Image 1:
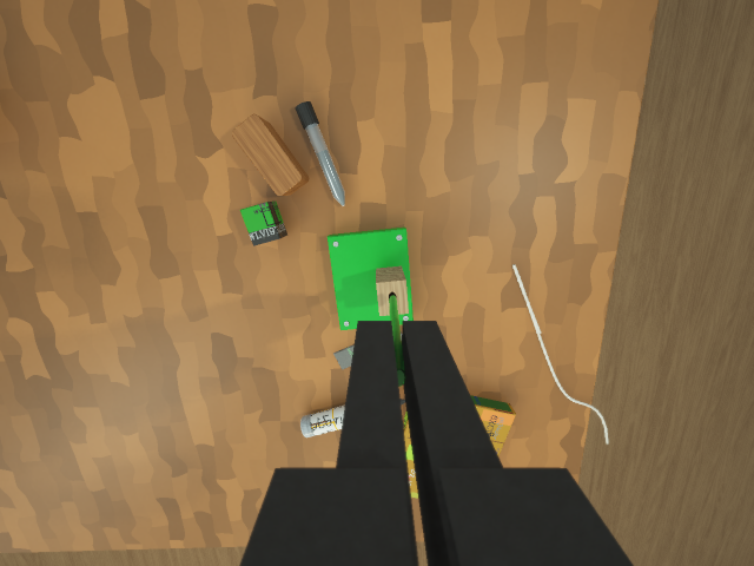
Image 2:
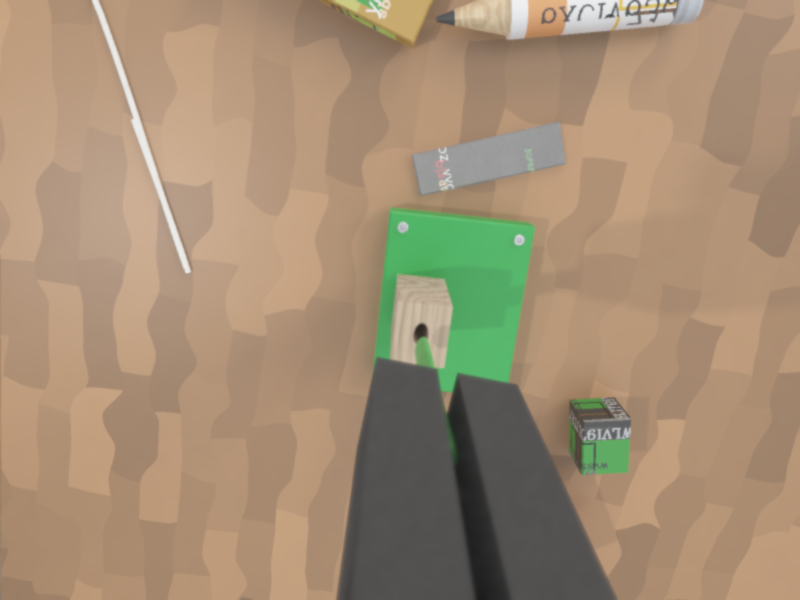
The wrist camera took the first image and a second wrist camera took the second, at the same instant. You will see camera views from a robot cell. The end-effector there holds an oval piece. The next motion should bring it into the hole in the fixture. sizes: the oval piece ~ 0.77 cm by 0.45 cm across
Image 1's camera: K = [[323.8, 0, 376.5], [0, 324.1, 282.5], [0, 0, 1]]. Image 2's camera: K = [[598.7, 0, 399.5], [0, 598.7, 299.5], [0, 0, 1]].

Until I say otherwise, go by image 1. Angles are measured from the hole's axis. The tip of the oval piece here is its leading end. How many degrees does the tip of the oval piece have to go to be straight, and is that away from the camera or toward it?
3°, away from the camera
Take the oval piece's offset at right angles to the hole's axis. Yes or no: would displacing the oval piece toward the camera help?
No
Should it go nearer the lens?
No
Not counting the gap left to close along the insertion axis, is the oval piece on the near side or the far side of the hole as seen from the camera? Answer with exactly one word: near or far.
near
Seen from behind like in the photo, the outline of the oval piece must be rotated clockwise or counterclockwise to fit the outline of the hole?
counterclockwise
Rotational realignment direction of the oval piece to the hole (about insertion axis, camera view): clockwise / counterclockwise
counterclockwise
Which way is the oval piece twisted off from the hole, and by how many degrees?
Clockwise, 6°
